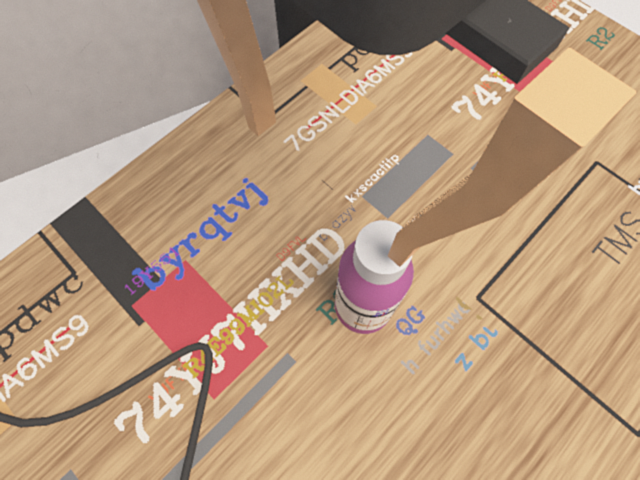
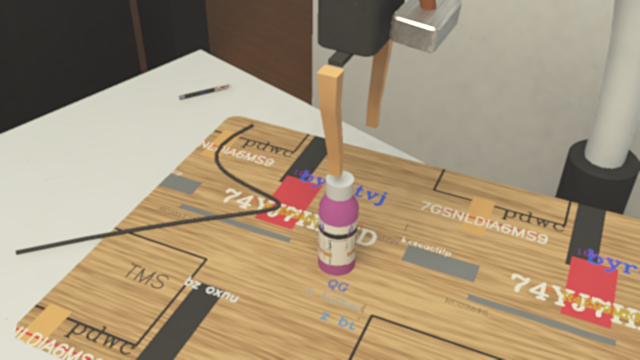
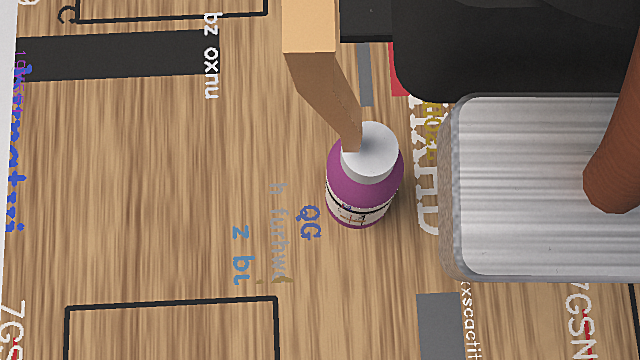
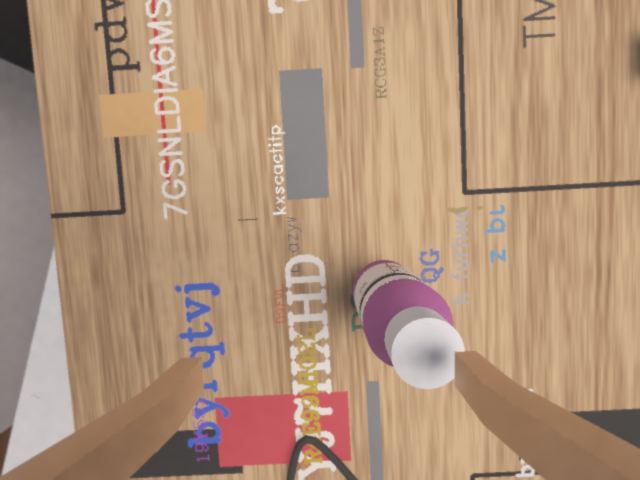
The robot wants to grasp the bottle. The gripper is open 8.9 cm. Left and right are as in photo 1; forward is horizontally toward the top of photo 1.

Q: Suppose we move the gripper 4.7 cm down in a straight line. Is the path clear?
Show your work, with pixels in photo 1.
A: Path of the gripper's tip: (328, 184) to (327, 224)
Height above the table: 13.0 cm to 8.3 cm
After 1.3 cm, a finger hits the bottle at (400, 248).
Answer: No.
